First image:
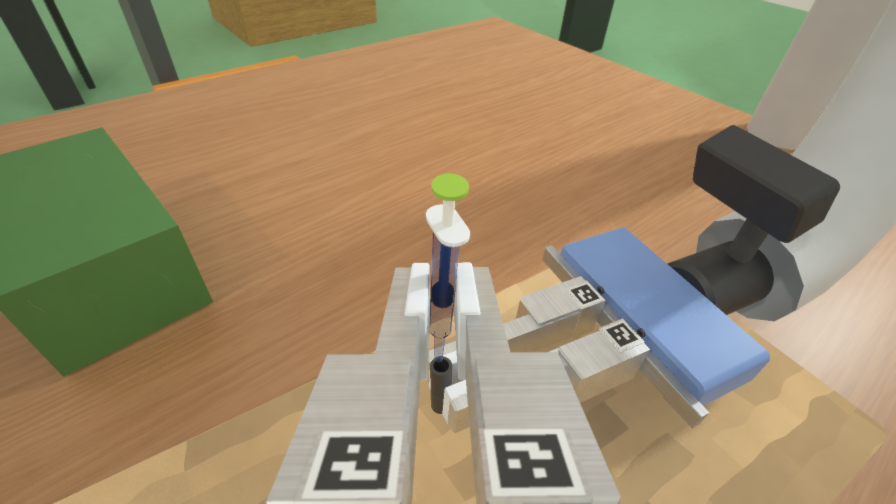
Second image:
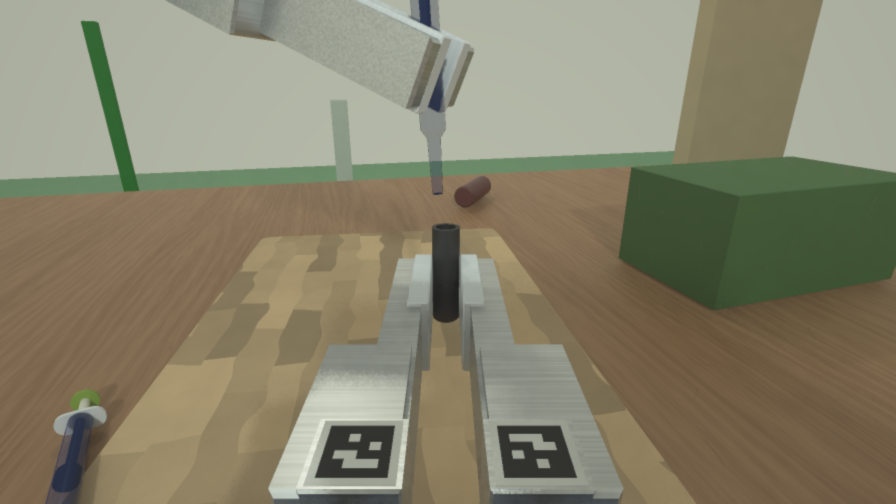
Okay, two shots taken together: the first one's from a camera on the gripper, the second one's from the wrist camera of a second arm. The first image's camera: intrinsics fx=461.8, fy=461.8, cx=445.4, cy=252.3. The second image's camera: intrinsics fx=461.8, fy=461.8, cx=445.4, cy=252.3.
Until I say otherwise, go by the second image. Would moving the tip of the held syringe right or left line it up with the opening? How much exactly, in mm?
3.0 mm right
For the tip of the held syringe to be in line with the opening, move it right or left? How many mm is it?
3.0 mm right
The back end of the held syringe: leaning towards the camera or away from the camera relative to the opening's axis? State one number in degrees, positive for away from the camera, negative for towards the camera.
-1
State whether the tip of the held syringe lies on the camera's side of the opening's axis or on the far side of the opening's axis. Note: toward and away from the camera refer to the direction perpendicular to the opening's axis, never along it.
Far side
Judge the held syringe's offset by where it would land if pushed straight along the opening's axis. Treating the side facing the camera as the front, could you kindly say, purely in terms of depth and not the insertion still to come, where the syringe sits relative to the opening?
Behind it
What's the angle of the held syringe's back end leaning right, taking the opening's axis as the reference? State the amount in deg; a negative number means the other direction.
-4
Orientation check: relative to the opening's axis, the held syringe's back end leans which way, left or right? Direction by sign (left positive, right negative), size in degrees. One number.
4
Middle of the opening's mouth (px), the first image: (441, 365)
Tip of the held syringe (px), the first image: (438, 358)
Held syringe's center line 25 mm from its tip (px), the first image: (440, 325)
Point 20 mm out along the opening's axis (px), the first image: (441, 339)
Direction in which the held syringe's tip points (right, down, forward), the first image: [-0.05, 0.69, 0.72]
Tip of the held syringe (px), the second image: (437, 193)
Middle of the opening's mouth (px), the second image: (445, 226)
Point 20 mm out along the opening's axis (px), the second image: (445, 172)
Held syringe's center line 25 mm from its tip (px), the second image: (432, 122)
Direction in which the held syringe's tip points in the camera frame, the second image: [0.06, 0.94, 0.34]
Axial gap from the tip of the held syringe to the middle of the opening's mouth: 11.8 mm
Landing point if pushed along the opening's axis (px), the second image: (437, 224)
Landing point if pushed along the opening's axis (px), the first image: (438, 372)
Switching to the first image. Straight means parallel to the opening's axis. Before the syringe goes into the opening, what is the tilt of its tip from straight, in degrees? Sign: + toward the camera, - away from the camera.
-3°
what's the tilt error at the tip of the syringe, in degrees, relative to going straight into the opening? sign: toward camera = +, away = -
-3°
